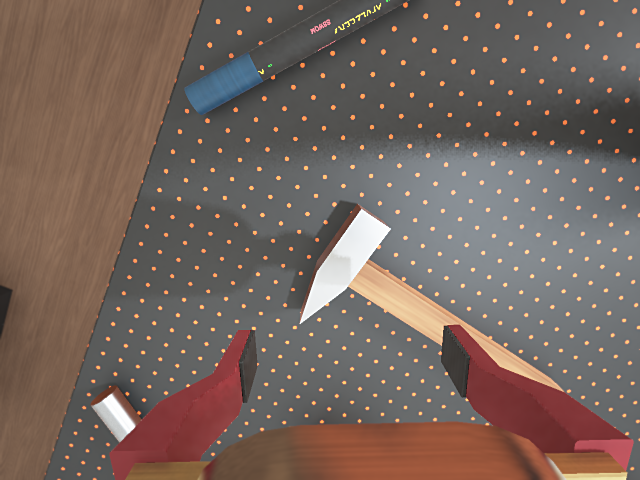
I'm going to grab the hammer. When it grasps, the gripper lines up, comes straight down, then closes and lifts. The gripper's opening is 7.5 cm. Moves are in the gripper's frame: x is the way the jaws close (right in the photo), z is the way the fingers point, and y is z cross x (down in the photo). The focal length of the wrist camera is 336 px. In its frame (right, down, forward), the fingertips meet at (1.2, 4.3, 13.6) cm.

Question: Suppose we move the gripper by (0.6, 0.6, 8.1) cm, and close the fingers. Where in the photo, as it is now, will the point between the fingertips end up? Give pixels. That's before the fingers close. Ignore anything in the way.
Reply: (347, 282)

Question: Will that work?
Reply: No
